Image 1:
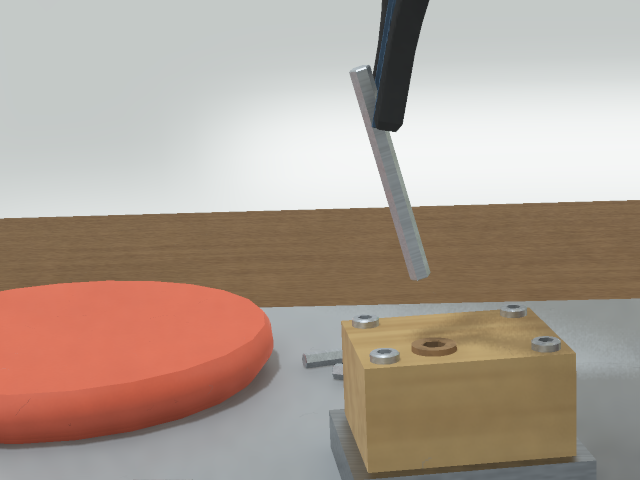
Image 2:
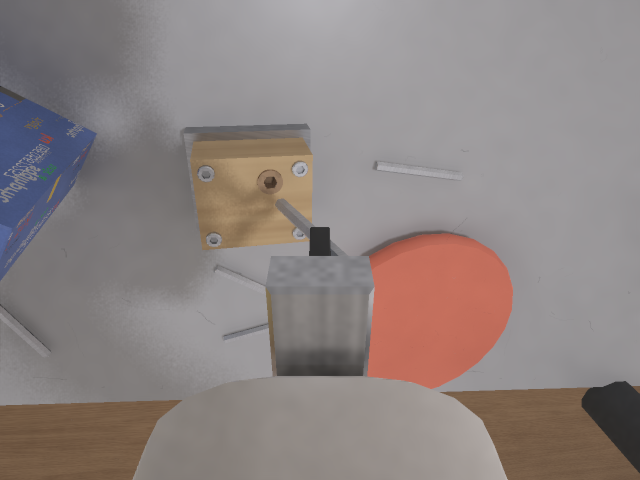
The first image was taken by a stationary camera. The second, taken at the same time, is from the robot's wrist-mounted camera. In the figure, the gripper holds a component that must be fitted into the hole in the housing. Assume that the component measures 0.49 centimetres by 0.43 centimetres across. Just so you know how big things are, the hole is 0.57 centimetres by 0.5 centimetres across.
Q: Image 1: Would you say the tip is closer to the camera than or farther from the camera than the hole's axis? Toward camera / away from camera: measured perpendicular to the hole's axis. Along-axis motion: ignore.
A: farther
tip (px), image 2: (280, 203)

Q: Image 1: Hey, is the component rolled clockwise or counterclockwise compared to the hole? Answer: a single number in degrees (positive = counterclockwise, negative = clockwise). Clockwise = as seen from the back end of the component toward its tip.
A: 1
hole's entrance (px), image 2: (270, 182)
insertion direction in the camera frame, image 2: [-0.20, -0.49, 0.85]

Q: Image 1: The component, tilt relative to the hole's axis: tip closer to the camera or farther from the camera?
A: farther

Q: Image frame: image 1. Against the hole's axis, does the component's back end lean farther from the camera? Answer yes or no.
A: no
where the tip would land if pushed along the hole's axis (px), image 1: (422, 341)
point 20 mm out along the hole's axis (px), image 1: (431, 260)
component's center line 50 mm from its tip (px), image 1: (360, 72)

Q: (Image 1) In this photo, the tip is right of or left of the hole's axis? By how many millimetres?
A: left, 3 mm
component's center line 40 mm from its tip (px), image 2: (328, 248)
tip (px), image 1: (420, 277)
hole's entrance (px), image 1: (434, 343)
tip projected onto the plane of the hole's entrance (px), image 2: (275, 188)
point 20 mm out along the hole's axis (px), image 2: (275, 203)

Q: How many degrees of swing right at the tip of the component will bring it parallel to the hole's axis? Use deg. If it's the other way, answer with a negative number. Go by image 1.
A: -14

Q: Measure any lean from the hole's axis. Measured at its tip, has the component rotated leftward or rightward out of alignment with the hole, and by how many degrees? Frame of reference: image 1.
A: Rightward, 14°

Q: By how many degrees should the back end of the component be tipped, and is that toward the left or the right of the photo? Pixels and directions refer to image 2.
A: 15°, toward the left.

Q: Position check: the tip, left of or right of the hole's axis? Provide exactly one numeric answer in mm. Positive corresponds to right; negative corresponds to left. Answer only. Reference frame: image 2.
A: 2

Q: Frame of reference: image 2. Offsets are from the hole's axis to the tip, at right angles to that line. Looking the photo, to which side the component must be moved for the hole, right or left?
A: Left
